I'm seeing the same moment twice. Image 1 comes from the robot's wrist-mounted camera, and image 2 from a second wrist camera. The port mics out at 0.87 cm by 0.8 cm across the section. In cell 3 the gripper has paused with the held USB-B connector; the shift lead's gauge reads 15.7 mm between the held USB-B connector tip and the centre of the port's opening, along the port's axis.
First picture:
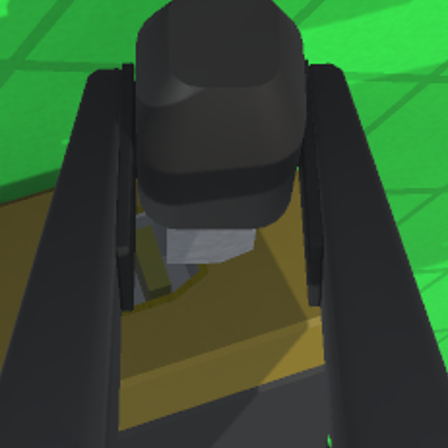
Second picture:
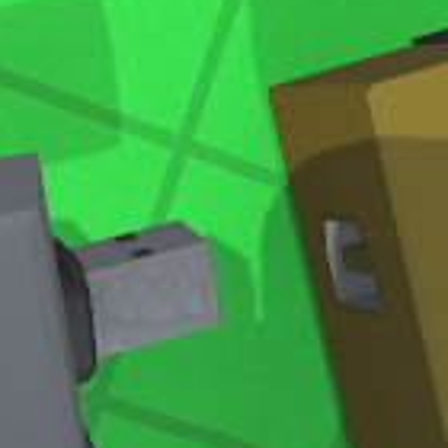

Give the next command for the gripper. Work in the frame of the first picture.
Swing the held USB-B connector's back end 2° to the left, pivoting on its tip. Twist it 17° anticlockwise, as seen from its back end. Move the held USB-B connector 5.6 mm to the left and 3.1 mm away from the viewer. Then push it straight in.
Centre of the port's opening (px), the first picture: (149, 255)
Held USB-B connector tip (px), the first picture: (209, 220)
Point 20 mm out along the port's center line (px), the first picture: (139, 172)
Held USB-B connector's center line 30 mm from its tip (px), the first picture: (222, 53)
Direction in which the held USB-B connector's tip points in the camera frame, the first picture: [-0.05, 0.41, 0.91]
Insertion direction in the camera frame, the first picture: [-0.01, 0.40, 0.92]
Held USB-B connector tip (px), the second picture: (198, 268)
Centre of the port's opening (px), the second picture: (350, 264)
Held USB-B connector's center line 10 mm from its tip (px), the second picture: (91, 296)
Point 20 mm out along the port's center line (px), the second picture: (148, 328)
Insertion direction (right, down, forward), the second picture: [0.93, -0.28, 0.22]
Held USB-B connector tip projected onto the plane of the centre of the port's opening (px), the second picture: (360, 217)
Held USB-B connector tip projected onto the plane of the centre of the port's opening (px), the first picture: (210, 281)
